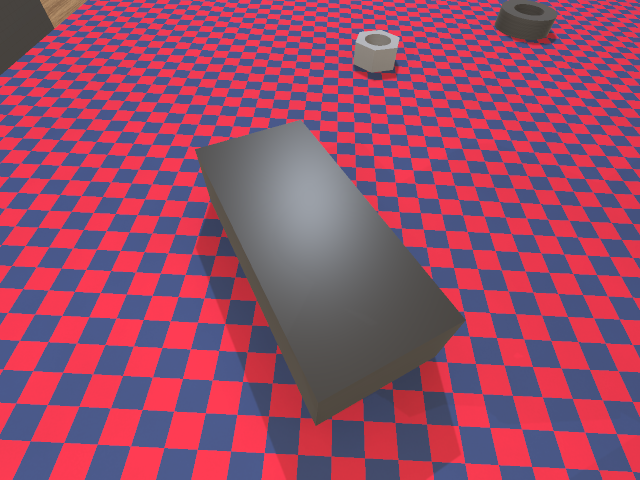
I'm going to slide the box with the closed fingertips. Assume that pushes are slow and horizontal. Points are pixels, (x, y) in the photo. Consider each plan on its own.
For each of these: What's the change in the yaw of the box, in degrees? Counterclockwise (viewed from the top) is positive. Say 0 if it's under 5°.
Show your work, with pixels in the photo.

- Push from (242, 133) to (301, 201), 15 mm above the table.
Center of mass: (306, 246)
Looking along the push, its line passes 18 mm left of the center of mass.
Pushing on the left turns it clockwise.
Answer: -17

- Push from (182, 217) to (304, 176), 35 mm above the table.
Center of mass: (306, 246)
Looking along the push, its line passes 33 mm left of the center of mass.
Pushing on the left turns it clockwise.
Answer: -37
